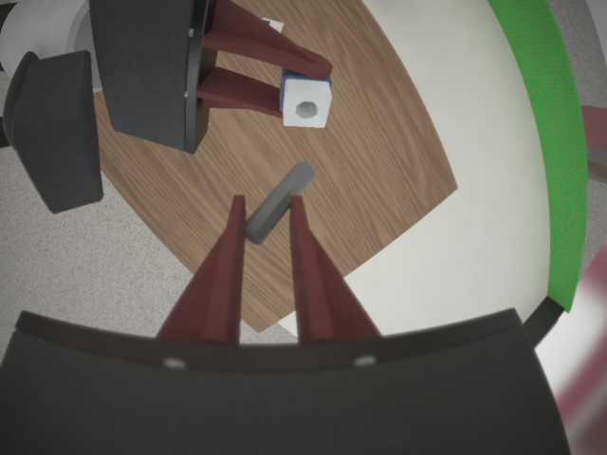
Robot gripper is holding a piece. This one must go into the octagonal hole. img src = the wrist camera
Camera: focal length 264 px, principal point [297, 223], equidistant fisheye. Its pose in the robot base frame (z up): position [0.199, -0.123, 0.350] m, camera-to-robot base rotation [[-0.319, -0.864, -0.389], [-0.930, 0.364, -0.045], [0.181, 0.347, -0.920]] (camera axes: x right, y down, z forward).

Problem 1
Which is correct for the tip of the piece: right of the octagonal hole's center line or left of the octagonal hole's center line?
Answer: left
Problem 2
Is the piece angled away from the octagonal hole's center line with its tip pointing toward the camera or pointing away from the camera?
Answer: away
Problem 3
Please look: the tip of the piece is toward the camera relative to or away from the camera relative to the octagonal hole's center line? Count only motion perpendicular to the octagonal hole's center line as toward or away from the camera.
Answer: away
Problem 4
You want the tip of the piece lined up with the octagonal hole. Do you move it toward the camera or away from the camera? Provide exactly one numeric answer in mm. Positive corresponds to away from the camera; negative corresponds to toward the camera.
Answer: -9
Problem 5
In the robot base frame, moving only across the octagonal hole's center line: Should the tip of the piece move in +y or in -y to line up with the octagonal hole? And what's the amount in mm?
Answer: -y, 3 mm
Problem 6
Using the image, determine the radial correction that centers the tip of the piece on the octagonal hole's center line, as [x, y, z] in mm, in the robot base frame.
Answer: [6.5, -2.9, 6.4]
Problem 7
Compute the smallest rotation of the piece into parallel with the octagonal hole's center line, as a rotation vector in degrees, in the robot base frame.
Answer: [25, -8, 23]
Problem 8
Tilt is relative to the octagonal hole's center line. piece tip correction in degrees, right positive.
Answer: -34
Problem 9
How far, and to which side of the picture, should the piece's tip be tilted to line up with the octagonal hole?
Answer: 34° to the left
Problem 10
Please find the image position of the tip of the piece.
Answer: [305, 169]
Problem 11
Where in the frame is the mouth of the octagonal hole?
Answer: [306, 110]
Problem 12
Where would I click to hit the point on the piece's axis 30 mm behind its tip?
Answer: [258, 226]
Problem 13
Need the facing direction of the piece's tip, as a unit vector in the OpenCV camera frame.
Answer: [0.53, -0.72, 0.45]
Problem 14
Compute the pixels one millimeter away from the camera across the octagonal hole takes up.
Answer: 1.8
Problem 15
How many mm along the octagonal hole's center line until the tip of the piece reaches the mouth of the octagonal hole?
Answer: 25 mm
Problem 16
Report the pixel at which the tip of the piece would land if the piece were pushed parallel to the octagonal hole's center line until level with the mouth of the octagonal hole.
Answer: [302, 127]
